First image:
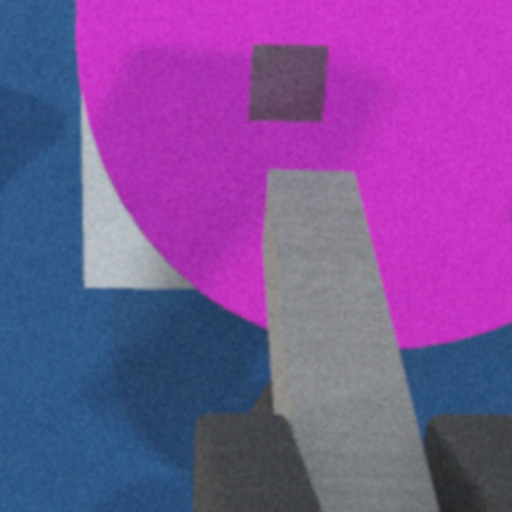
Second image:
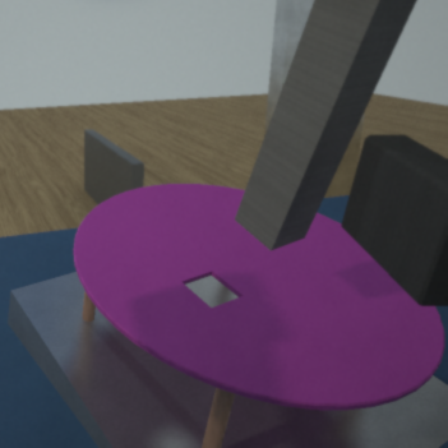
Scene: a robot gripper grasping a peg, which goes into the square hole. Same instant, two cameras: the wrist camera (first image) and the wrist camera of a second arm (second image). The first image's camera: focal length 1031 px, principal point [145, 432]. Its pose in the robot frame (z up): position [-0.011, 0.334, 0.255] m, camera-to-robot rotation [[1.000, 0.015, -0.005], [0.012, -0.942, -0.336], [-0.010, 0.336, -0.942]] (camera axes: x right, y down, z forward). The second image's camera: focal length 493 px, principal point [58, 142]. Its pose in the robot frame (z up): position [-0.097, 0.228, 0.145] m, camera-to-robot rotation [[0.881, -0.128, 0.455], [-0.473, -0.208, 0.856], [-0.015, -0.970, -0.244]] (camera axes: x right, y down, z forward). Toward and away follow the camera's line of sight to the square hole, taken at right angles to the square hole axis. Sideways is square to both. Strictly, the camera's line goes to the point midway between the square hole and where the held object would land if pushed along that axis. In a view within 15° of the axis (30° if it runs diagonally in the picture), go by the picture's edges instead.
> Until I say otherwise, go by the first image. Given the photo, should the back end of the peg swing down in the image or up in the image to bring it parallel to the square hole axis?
up

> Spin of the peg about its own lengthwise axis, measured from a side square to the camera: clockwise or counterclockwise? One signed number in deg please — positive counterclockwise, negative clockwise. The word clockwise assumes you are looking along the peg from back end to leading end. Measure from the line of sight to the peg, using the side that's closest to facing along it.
-14

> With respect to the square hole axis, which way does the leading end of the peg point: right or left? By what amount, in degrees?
3° right

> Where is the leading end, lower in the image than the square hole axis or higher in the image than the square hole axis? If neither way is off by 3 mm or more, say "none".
lower

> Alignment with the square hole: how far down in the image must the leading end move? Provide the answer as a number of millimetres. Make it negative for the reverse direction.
-13.9
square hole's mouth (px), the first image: [288, 84]
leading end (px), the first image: [307, 208]
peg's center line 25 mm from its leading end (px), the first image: [318, 286]
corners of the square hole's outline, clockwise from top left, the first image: [252, 44], [330, 45], [322, 124], [248, 123]
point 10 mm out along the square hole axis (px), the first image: [294, 95]
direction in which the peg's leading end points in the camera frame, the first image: [0.06, -0.61, 0.79]
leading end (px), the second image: [268, 229]
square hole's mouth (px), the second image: [211, 288]
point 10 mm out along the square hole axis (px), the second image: [217, 262]
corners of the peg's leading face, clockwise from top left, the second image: [234, 220], [267, 209], [304, 238], [270, 251]
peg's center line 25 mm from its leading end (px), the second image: [300, 154]
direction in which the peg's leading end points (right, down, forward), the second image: [-0.09, 0.85, 0.52]
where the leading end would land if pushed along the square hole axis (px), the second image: [246, 315]
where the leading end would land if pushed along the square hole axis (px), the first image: [286, 162]
